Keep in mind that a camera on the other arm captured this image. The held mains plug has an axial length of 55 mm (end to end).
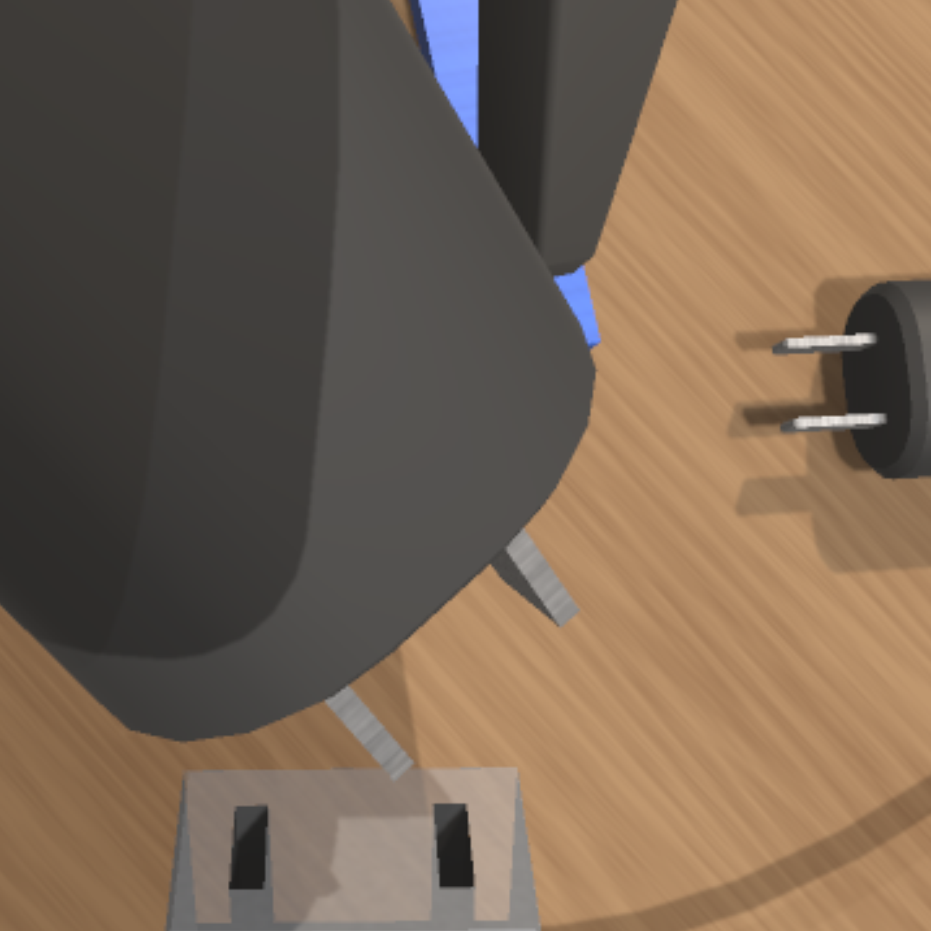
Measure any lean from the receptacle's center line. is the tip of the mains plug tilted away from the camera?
yes

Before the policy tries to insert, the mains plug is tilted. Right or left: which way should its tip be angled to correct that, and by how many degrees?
Left, 29 degrees

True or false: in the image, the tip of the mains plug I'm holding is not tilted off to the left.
True

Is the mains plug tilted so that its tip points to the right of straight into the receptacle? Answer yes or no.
yes

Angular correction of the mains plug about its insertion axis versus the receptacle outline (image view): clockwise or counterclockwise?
clockwise

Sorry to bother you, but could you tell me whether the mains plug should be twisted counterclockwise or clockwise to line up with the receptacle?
Clockwise

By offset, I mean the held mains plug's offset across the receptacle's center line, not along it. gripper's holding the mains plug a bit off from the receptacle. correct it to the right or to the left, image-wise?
to the left

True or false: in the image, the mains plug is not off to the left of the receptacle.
True

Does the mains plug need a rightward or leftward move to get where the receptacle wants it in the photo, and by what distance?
Leftward, 7 mm

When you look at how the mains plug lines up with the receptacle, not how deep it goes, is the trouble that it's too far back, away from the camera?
Yes

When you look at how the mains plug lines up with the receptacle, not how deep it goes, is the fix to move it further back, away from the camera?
No

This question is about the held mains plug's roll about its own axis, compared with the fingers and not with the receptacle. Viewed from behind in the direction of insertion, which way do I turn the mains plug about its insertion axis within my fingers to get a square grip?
Clockwise
